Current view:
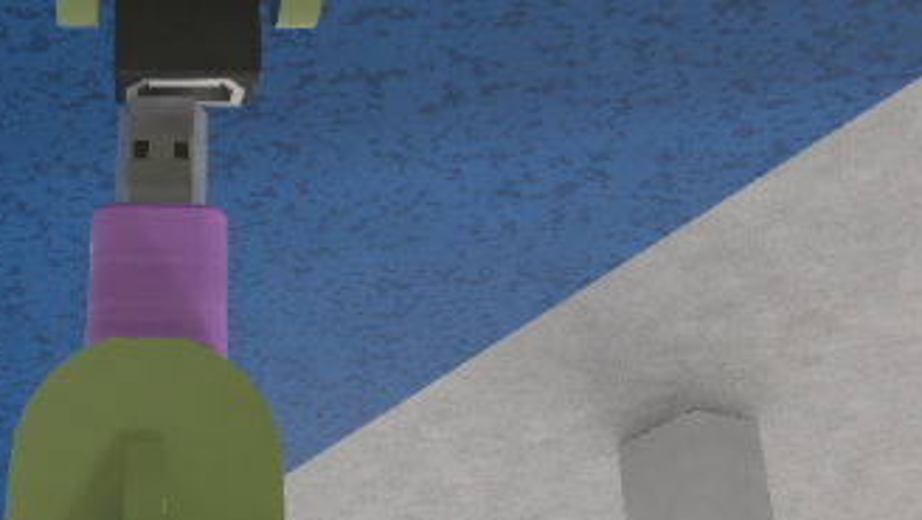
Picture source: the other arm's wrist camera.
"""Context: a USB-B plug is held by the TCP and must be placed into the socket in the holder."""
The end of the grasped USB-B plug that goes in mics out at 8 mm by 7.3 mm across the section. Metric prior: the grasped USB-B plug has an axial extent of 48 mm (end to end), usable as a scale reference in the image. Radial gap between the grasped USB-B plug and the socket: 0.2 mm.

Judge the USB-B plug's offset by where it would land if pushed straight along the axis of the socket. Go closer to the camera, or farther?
Closer.

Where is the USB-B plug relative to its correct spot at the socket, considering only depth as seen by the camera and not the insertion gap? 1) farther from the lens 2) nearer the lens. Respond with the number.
1

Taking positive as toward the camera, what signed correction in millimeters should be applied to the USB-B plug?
+4.4 mm

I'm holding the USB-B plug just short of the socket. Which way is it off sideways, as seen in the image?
Left.

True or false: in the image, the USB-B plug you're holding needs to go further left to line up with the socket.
False

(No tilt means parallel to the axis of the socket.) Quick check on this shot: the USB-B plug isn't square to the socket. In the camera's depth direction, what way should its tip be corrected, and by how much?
Toward the camera, 17.7°

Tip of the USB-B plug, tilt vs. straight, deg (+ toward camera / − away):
-17.7°

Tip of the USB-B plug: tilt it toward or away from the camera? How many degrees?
Toward, 17.7°
